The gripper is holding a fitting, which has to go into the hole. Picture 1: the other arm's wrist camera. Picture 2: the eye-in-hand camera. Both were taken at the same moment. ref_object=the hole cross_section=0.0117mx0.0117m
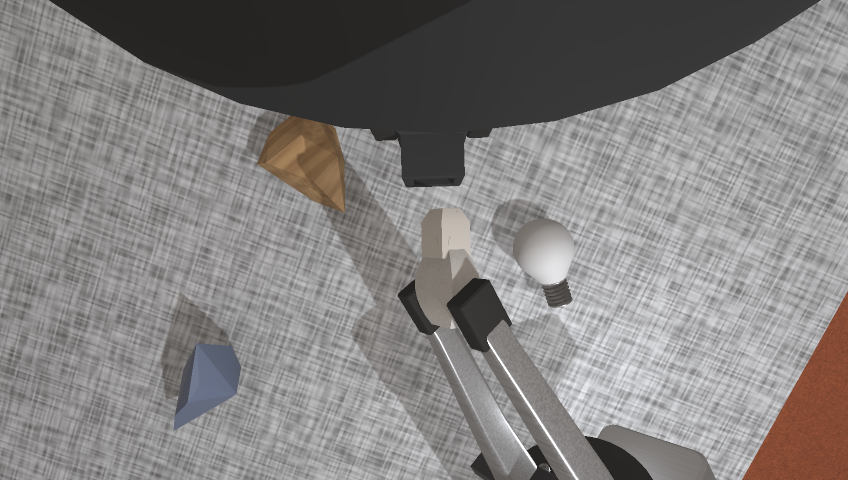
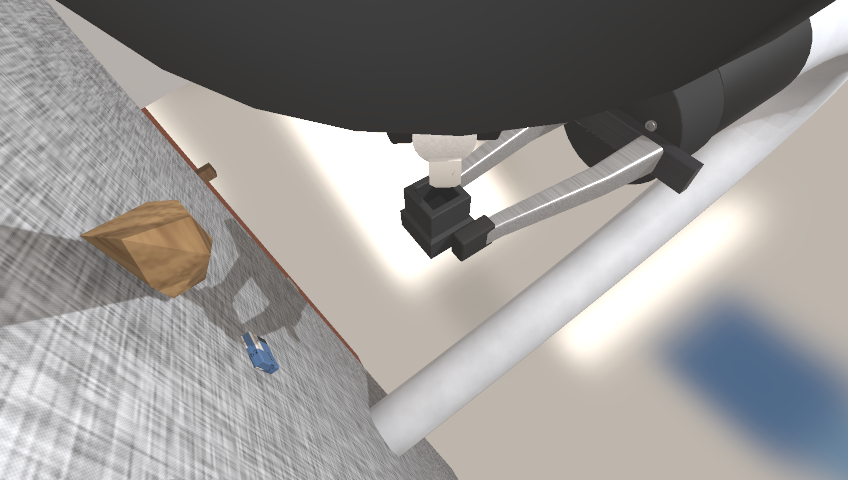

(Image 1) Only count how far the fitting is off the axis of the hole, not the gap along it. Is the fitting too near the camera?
Yes
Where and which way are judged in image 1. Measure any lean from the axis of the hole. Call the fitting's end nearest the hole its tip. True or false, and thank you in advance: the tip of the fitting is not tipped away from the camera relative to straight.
True
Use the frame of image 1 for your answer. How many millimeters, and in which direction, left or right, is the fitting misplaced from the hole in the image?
3.3 mm, right
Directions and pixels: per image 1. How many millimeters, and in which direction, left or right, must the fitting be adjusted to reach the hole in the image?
3.3 mm, left
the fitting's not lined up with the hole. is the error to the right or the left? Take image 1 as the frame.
to the right
